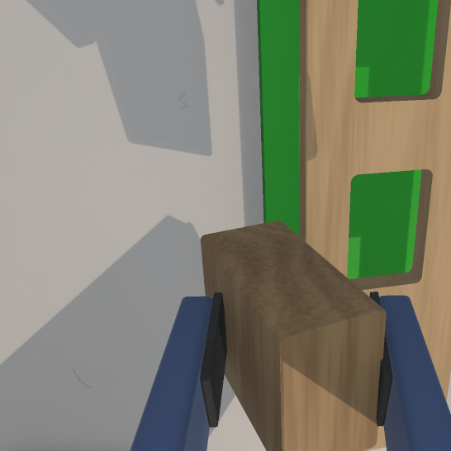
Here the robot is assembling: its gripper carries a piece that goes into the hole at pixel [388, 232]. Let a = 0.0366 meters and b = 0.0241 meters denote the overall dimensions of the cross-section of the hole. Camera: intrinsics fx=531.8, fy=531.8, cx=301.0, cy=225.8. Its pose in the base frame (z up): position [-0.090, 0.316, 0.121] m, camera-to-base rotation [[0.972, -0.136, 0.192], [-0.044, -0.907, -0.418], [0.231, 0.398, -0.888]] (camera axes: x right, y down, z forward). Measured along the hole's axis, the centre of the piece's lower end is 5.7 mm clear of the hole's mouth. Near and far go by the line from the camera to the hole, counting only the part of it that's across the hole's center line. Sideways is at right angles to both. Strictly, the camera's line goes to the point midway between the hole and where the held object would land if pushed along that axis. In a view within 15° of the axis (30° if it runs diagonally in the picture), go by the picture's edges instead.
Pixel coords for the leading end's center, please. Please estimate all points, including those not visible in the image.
(245, 285)
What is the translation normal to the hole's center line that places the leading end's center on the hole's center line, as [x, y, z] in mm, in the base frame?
[43.0, 6.8, 0.0]
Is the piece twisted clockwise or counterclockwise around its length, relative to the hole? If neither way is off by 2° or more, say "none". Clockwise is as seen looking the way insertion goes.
none
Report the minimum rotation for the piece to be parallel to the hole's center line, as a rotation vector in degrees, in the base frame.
[0, -13, 0]
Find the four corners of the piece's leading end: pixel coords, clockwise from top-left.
(201, 236), (280, 220), (282, 328), (211, 348)
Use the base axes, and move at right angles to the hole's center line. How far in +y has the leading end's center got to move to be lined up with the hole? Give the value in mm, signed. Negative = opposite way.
7
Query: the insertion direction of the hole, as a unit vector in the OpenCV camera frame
[-0.23, -0.40, 0.89]
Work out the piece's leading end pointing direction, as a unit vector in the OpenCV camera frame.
[-0.44, -0.36, 0.82]
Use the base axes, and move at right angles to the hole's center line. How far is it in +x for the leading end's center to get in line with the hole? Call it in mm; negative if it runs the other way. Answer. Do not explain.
43
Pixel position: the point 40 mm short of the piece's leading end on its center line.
(314, 373)
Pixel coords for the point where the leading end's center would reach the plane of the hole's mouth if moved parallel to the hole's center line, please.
(242, 275)
